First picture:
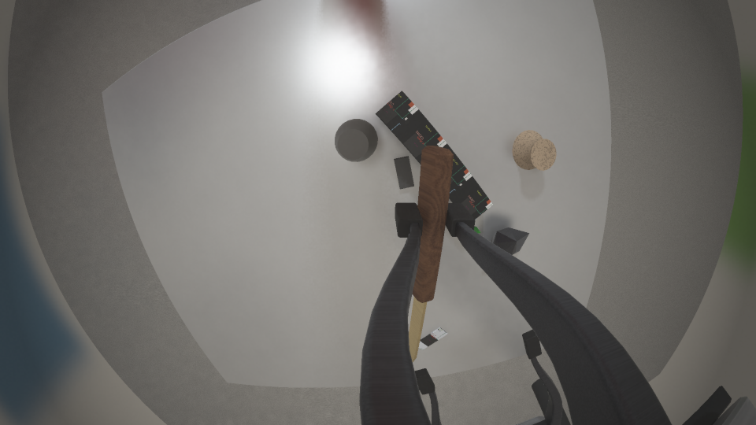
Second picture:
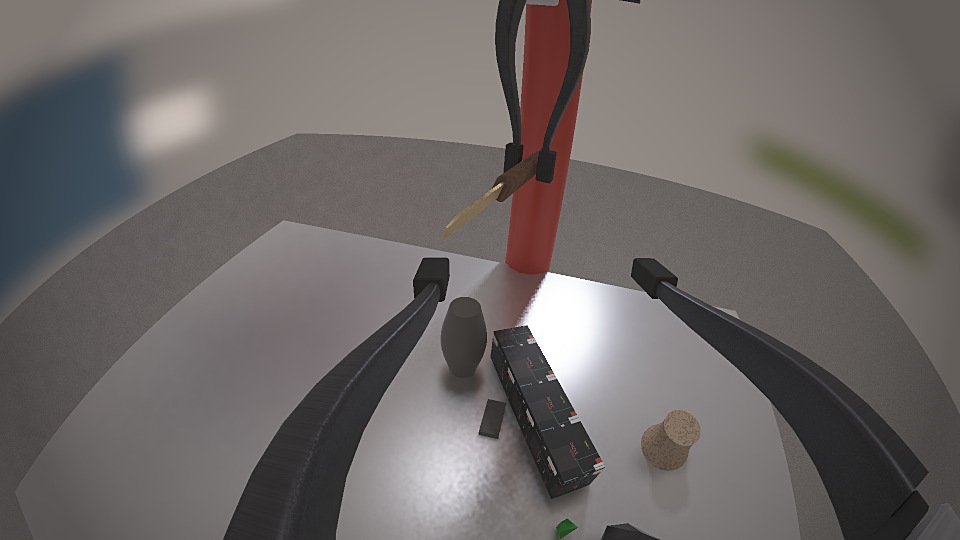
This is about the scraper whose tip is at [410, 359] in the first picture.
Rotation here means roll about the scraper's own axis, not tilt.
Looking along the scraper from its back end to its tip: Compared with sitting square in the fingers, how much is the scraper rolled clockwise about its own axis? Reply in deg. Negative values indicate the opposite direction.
-21

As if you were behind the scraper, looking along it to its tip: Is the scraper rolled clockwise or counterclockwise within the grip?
Counterclockwise

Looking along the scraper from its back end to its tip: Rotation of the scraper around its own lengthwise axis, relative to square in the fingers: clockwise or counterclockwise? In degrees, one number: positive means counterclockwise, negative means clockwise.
21

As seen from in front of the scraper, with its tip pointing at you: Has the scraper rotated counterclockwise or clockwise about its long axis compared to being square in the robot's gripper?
Clockwise
